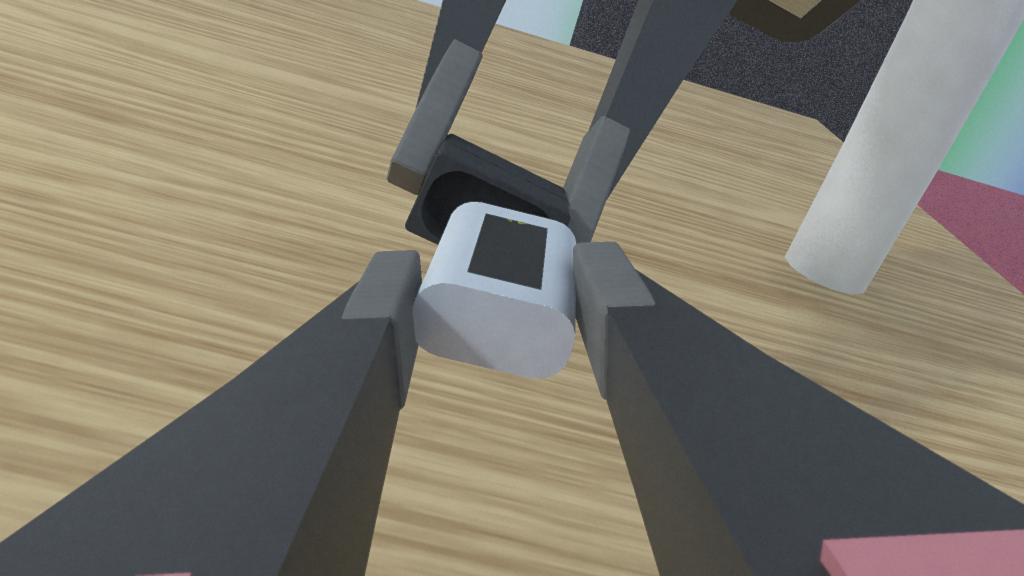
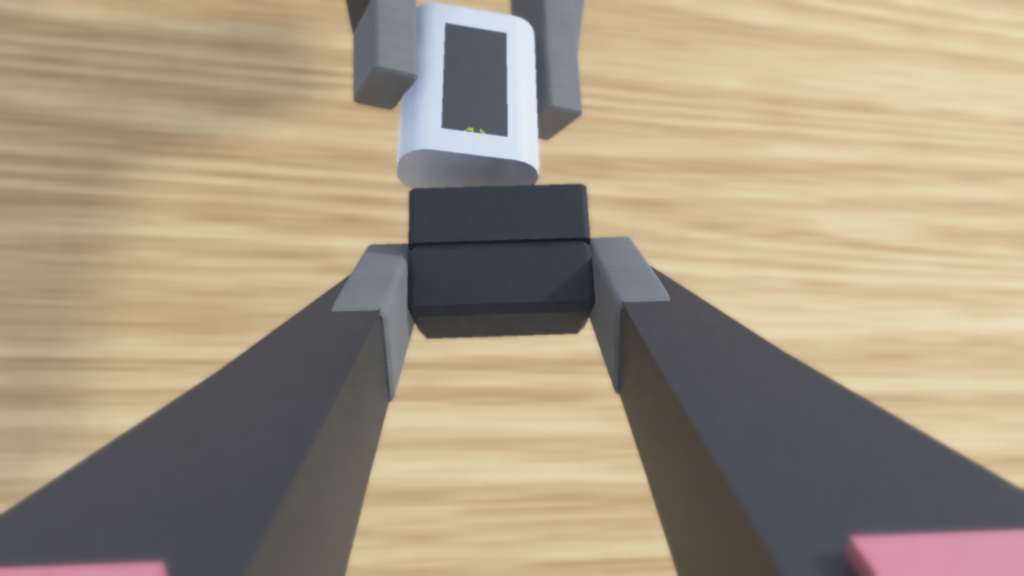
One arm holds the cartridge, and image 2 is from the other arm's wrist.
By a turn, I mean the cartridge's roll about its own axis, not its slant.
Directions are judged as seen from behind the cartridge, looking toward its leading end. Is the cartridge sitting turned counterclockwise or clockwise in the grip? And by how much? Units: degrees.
Clockwise, 14.5°

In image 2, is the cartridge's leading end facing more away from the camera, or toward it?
Toward

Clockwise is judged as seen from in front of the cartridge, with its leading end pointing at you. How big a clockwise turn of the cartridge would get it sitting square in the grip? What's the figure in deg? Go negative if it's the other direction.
14.5
